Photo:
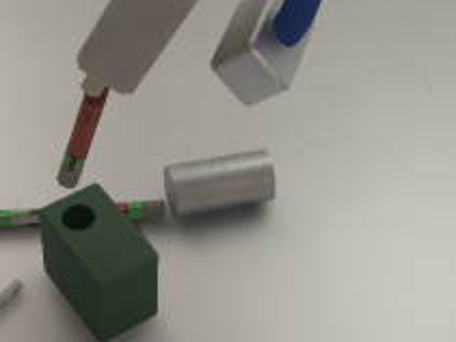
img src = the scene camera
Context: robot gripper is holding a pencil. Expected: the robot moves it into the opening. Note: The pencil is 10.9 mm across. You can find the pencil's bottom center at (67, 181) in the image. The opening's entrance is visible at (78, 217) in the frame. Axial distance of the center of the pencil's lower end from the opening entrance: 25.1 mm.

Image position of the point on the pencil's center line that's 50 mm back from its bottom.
(91, 106)
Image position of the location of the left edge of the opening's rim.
(61, 218)
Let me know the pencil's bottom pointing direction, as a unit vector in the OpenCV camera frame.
[-0.24, 0.68, 0.69]
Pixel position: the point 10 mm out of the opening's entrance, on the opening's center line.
(77, 204)
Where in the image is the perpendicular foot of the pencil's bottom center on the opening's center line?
(76, 183)
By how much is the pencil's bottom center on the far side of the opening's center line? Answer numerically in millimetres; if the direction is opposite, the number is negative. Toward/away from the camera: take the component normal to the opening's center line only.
2
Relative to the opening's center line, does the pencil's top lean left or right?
right
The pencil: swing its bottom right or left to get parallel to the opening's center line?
right
